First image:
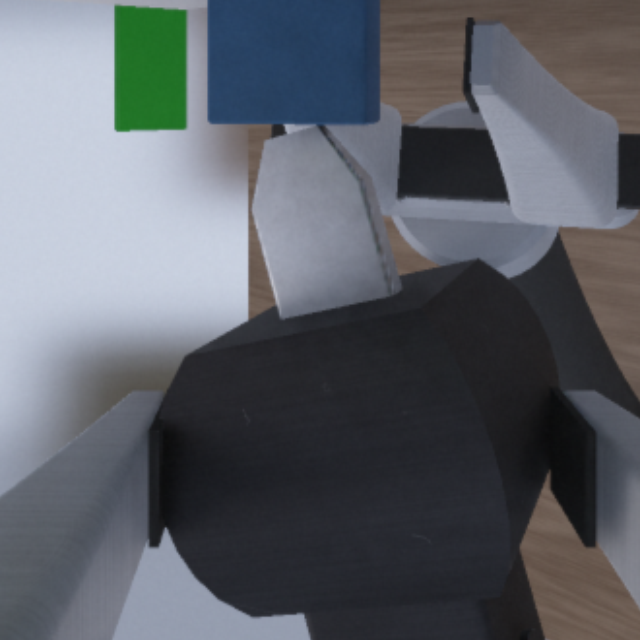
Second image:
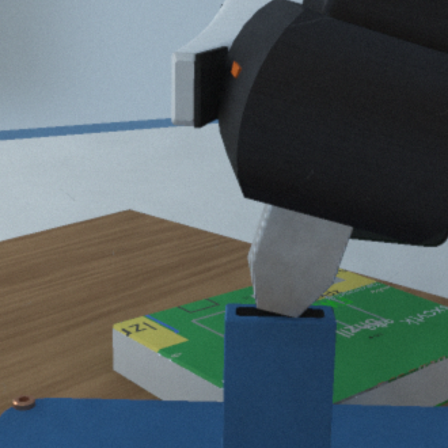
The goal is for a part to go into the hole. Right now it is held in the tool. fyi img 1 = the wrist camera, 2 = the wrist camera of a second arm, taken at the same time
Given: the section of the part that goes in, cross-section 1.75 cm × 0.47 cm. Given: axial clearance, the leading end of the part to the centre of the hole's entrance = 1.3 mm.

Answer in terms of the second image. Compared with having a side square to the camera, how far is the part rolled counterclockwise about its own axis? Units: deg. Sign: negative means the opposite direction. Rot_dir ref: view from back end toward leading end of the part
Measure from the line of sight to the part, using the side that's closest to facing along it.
15
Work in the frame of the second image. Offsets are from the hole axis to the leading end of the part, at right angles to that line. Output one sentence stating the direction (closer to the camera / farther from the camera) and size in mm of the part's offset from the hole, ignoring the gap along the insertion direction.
The part is 3 mm closer to the camera.
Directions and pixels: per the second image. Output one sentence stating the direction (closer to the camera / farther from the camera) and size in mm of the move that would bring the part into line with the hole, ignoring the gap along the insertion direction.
Move it 3 mm farther from the camera.
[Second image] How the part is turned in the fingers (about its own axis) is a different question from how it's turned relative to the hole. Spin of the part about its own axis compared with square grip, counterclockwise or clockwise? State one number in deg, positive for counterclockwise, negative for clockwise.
23
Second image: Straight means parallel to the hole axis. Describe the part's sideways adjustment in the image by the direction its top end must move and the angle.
Left, 16°
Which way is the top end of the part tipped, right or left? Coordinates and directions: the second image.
It's tipped right.
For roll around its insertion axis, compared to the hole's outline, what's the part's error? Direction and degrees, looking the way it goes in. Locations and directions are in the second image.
Counterclockwise 7°
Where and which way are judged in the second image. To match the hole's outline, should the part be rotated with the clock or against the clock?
with
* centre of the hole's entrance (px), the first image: (294, 123)
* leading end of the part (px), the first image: (294, 132)
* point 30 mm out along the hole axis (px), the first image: (294, 342)
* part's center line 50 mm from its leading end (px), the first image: (390, 488)
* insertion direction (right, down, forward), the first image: [0.00, -1.00, 0.00]
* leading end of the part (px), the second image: (276, 310)
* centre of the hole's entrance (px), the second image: (280, 312)
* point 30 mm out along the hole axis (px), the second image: (285, 167)
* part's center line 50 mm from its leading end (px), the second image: (358, 70)
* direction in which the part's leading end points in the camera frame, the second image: [-0.30, 0.93, 0.23]
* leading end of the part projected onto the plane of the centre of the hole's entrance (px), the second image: (276, 317)
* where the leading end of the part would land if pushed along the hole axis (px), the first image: (294, 122)
